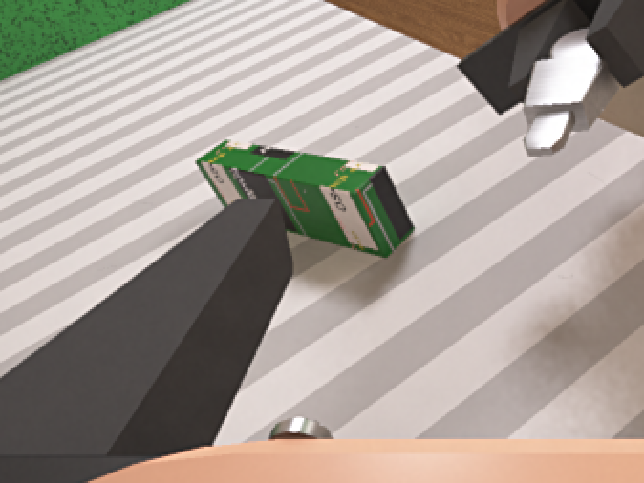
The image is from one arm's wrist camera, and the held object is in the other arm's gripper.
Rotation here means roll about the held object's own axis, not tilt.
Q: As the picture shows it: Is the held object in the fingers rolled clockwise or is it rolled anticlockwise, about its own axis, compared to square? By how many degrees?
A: 24.6 degrees clockwise
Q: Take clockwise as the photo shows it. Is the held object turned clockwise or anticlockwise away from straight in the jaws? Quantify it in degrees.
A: 24.6 degrees clockwise
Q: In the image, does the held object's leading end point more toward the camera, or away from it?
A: toward
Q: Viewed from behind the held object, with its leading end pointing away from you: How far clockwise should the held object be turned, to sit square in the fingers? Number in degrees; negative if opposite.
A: 24.6
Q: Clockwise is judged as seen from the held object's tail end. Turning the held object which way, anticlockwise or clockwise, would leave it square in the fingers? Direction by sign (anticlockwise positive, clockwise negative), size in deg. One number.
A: -24.6
